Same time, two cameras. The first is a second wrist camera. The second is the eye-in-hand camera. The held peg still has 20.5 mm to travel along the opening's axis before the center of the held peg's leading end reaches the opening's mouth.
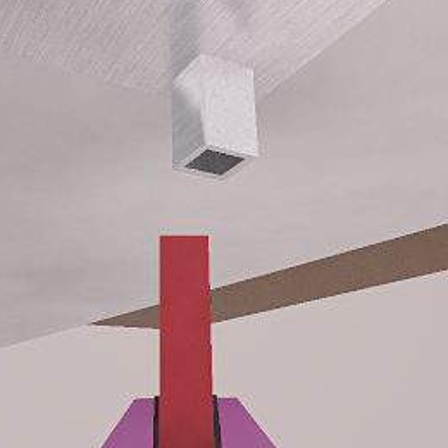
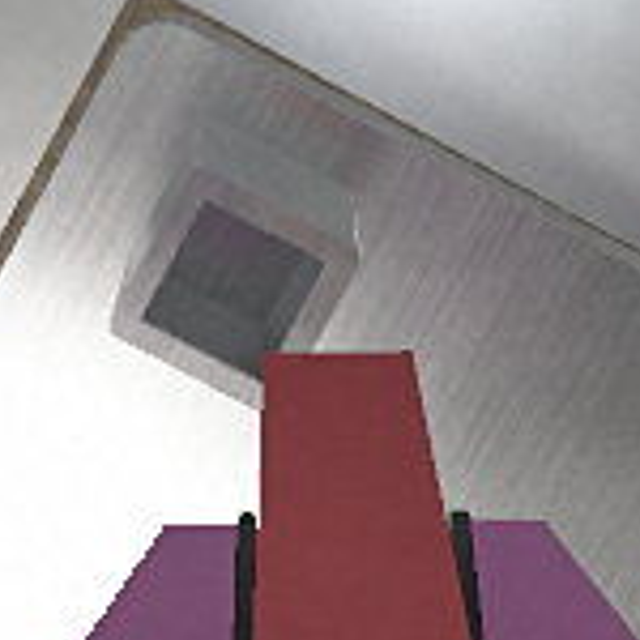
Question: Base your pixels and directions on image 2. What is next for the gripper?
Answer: Twist the held peg 29° clockwise, as seen from its rear end. Move the held peg 7.7 mm left and 4.1 mm toward the top of the picture. Then slide it straight in.
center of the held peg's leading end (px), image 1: (183, 242)
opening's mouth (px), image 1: (214, 163)
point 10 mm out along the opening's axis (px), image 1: (216, 203)
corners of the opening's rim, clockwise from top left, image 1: (183, 167), (207, 149), (246, 159), (221, 176)
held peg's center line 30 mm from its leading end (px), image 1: (185, 386)
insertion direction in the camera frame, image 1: [-0.01, -0.95, 0.32]
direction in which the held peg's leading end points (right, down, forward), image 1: [-0.01, -0.95, 0.31]
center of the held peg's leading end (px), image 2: (338, 423)
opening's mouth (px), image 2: (234, 292)
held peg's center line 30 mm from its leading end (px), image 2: (350, 584)
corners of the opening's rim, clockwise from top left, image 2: (206, 201), (325, 265), (261, 381), (142, 319)
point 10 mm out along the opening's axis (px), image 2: (230, 325)
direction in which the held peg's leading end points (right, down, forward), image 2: [-0.01, -0.09, 1.00]
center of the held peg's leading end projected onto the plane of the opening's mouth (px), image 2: (334, 344)
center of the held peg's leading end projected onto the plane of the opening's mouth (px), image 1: (181, 155)
